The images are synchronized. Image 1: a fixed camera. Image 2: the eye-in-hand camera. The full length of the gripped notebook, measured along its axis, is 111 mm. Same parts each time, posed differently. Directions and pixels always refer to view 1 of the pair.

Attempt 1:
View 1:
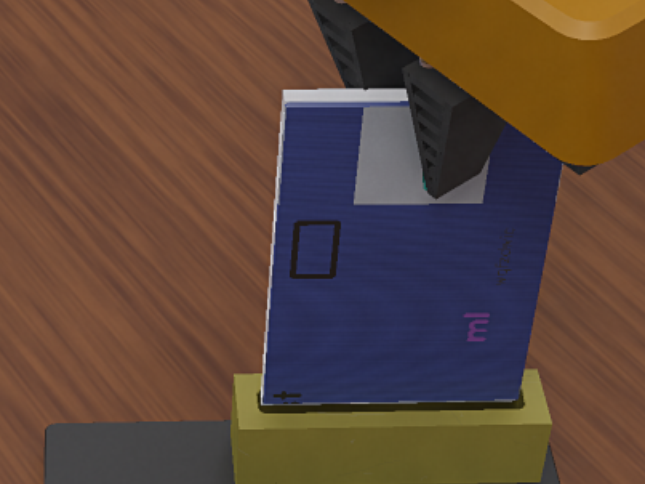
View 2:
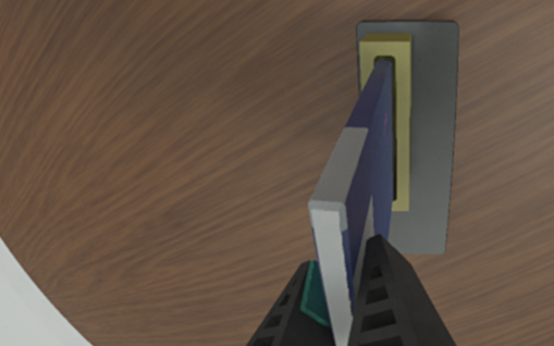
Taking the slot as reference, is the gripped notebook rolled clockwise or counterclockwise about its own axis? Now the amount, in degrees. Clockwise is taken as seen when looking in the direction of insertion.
0 degrees
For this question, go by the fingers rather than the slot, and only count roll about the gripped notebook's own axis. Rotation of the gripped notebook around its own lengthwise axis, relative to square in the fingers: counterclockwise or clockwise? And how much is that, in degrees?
Clockwise, 31 degrees
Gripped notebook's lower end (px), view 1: (389, 397)
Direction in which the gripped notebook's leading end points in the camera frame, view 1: [-0.03, 0.79, 0.61]

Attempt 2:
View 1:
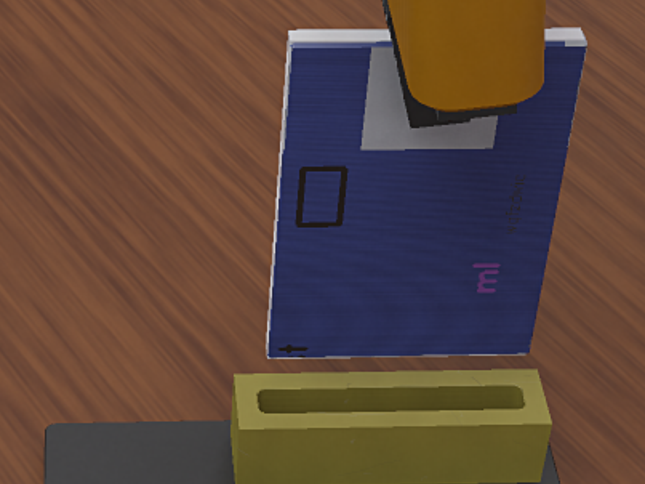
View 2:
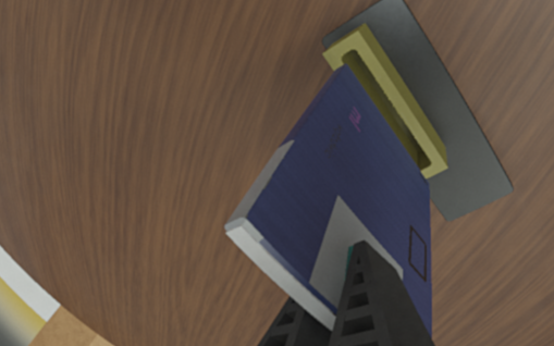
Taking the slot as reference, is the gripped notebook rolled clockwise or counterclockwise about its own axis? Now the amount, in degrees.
0 degrees
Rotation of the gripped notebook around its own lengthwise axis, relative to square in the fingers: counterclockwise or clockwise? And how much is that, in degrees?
0 degrees
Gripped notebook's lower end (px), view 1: (397, 351)
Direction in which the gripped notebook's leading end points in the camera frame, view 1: [-0.03, 0.79, 0.61]

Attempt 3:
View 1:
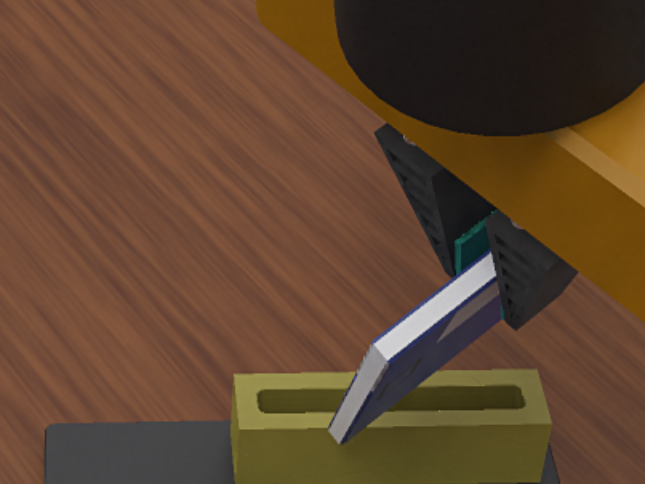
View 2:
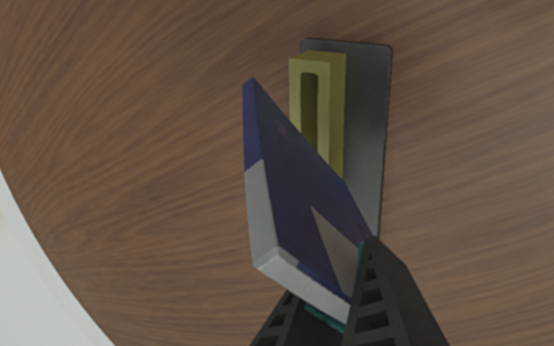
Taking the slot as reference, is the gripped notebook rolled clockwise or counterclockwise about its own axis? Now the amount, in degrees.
Counterclockwise, 36 degrees
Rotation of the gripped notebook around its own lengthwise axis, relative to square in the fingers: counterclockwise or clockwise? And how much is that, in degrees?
Clockwise, 4 degrees
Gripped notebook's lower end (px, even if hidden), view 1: (435, 357)
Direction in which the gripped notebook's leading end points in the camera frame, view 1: [-0.03, 0.32, 0.95]

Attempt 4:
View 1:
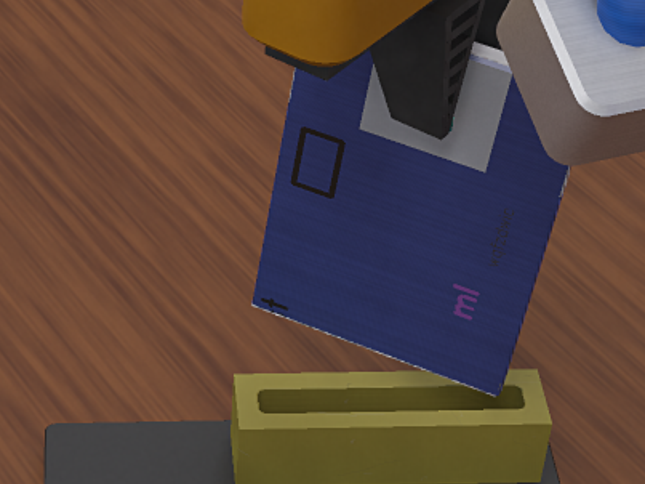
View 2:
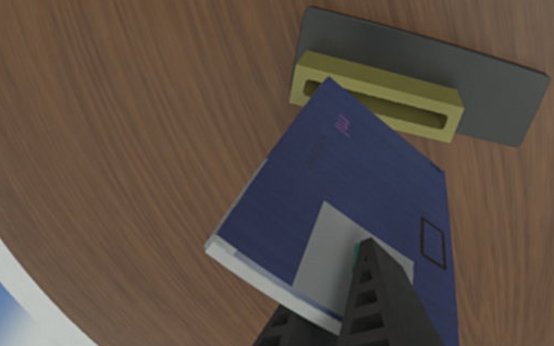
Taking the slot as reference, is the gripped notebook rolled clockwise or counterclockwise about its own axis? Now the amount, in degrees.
Clockwise, 26 degrees
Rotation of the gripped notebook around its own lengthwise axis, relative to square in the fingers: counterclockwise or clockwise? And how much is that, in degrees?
Counterclockwise, 16 degrees
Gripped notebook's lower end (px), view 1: (375, 345)
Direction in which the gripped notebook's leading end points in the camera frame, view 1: [-0.11, 0.76, 0.64]

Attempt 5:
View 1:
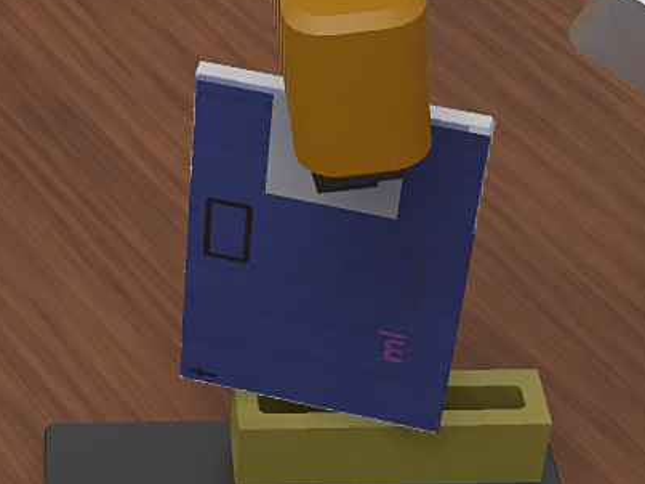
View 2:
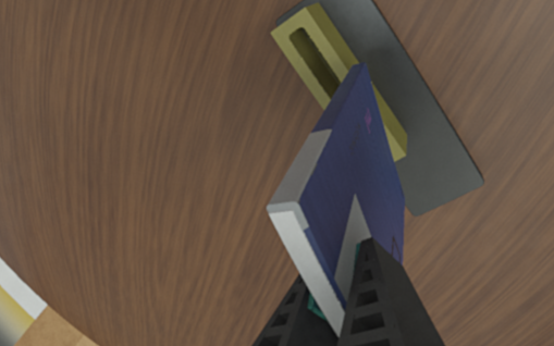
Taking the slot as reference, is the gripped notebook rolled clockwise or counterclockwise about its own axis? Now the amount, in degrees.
Clockwise, 18 degrees
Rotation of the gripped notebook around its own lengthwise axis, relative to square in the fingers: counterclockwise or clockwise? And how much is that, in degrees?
Clockwise, 18 degrees
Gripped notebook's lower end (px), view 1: (309, 399)
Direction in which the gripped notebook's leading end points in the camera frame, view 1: [-0.04, 0.77, 0.63]
